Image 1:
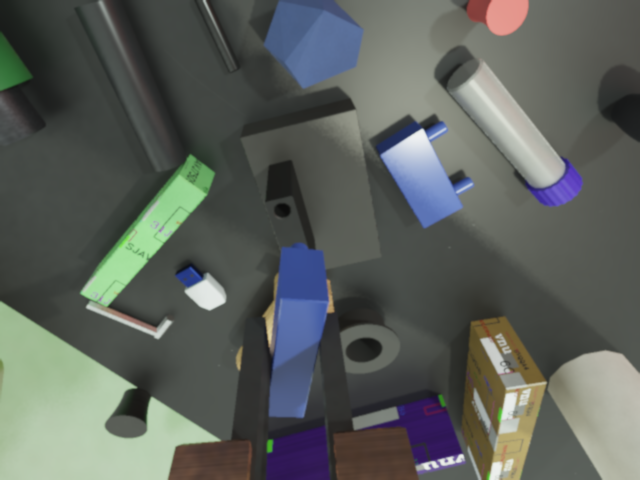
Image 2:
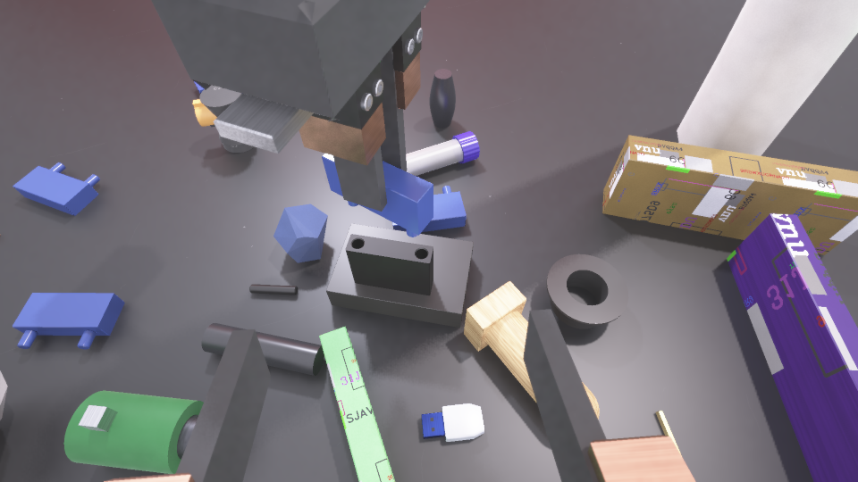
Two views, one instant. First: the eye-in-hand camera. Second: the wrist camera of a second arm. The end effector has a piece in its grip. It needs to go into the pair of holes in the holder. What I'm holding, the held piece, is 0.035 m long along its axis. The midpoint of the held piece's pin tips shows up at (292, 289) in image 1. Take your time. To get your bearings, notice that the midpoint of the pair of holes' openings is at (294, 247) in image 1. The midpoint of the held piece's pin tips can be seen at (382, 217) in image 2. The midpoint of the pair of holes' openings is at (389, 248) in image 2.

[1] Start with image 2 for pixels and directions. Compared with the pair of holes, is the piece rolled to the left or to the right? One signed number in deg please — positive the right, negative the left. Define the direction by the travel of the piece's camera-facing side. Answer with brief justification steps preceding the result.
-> Across its leading end, its midline runs from (349, 200) to (418, 235)
Matched to the pair of holes, that would run from (342, 211) to (424, 223)
So it's rolled about 22° to the left
So: -22

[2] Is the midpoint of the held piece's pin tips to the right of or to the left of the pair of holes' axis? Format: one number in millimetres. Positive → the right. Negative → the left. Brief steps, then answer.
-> Leading end at (382, 217), pair of holes at (389, 248)
Gap along the axis ≈ 28.8 mm
Pushed straight in, it lands at (387, 249)
Its miss has a component of 2.1 px to the left
Scale that way ≈ 1.77 px/mm
Offset = 2.1 / 1.77 = 1.2 mm
So: -1.2

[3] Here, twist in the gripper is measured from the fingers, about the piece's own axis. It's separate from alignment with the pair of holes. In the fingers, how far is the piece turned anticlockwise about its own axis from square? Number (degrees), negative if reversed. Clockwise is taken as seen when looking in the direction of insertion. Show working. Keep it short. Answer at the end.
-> Across its leading end, its midline runs from (349, 200) to (418, 235)
Square in the fingers, that would run from (345, 205) to (421, 229)
So it's rolled about 10° clockwise
So: -10
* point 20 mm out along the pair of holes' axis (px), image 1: (294, 276)
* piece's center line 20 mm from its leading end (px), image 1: (293, 329)
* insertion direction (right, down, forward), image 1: [-0.07, -0.56, 0.83]
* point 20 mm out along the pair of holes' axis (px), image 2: (386, 226)
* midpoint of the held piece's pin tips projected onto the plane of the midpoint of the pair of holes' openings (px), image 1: (292, 245)
